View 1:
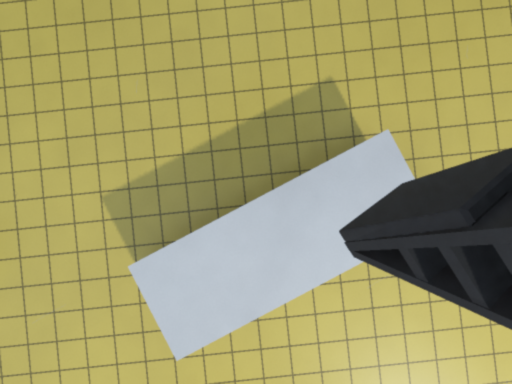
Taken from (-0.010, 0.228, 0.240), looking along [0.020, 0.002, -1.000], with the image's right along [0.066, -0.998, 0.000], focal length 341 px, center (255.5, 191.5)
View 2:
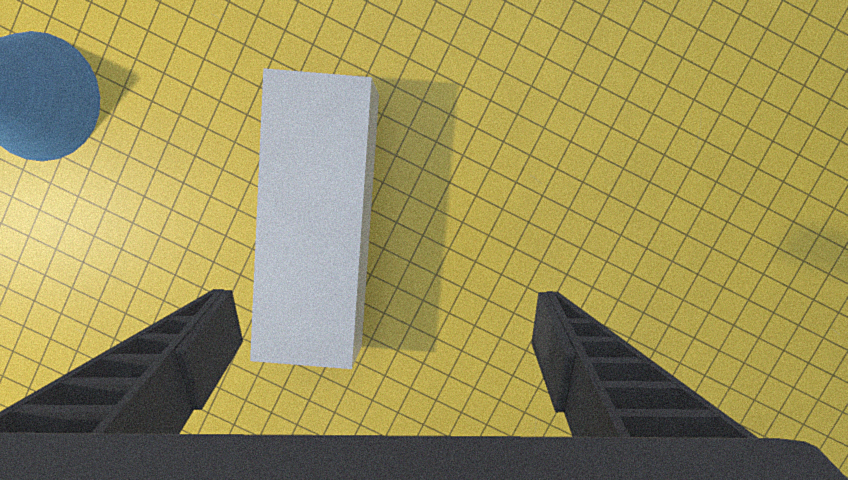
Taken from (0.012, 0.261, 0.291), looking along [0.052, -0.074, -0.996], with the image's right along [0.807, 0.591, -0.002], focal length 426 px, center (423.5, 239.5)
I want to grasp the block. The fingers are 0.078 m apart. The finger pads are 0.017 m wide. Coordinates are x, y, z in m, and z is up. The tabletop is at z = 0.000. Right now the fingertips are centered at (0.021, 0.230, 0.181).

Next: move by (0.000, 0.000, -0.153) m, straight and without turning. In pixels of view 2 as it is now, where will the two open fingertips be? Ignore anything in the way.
(345, 249) and (471, 250)

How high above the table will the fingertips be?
0.027 m

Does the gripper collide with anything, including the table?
Yes

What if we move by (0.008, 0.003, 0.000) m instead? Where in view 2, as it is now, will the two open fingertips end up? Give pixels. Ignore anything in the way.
(271, 324) and (566, 326)

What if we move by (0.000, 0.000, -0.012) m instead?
(256, 304) and (523, 306)
